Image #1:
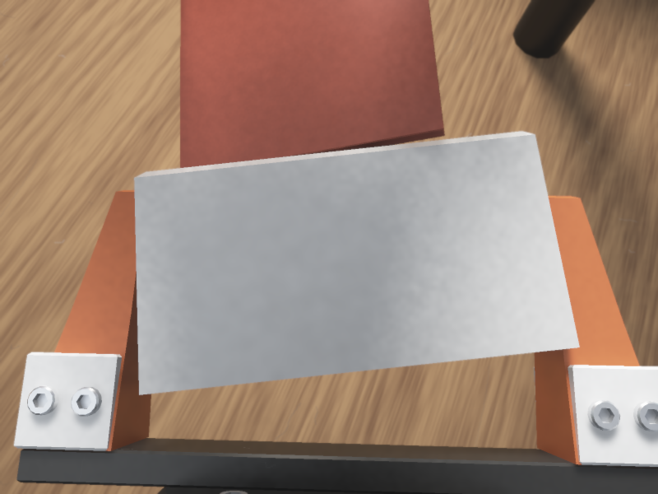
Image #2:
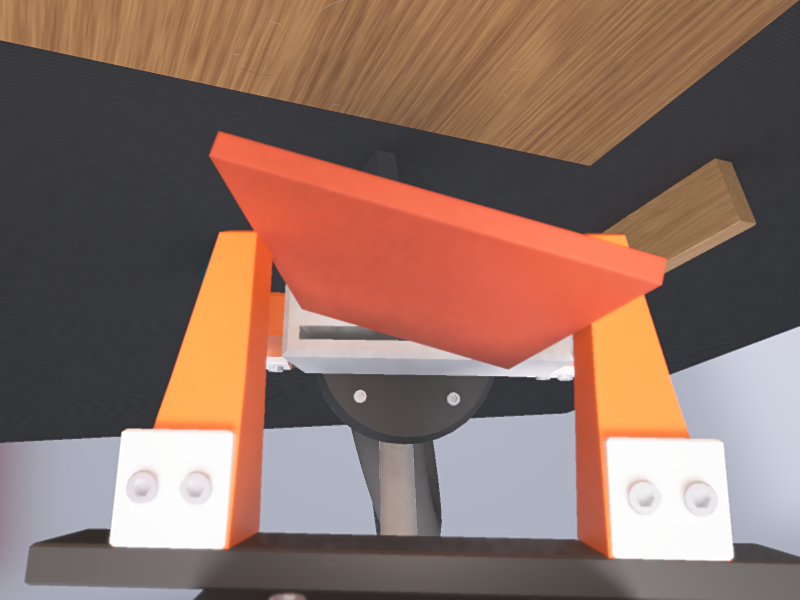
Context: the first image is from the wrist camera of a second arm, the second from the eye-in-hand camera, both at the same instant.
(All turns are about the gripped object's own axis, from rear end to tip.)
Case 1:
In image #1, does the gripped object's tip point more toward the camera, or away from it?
Toward
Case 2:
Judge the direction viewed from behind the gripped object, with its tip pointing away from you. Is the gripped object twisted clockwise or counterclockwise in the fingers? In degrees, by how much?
Clockwise, 15°
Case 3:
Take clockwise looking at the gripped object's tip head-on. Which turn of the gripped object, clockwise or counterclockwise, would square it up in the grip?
Clockwise
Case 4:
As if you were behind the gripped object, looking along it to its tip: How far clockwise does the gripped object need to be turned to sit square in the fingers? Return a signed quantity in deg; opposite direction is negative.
-15
